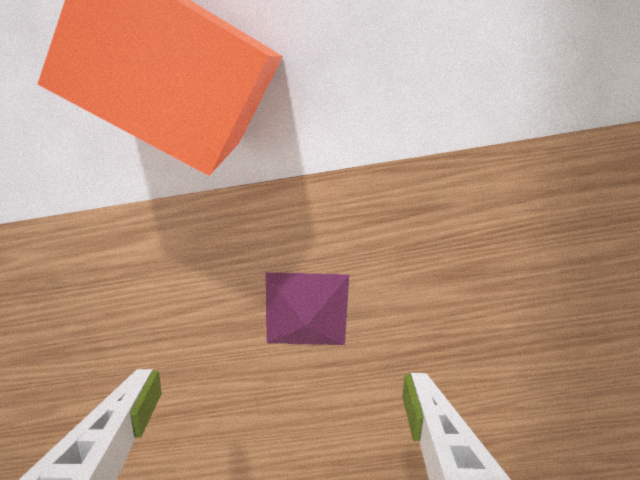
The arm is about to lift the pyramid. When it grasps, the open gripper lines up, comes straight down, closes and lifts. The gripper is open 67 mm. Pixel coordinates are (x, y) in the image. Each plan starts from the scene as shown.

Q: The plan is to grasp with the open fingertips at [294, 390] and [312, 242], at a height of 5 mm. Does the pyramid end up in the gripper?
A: No.

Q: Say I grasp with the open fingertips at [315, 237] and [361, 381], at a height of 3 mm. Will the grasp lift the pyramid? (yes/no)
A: no
